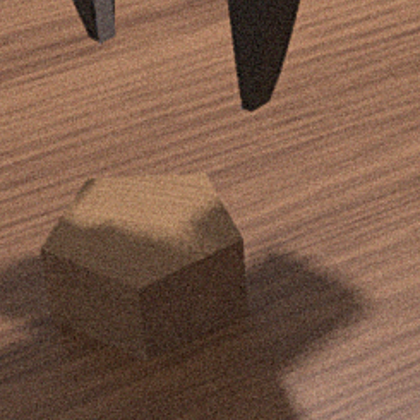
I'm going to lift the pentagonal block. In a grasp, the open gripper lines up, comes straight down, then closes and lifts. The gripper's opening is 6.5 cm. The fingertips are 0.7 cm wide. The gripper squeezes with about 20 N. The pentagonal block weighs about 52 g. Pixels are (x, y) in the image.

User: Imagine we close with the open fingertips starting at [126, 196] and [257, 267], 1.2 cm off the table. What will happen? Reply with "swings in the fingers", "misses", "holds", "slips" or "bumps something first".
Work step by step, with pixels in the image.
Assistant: Way in: clear.
The fingers overlap it by 1.8 cm from their tips.
They meet a corner or a slope.
That's too steep for friction to hold.
Answer: slips
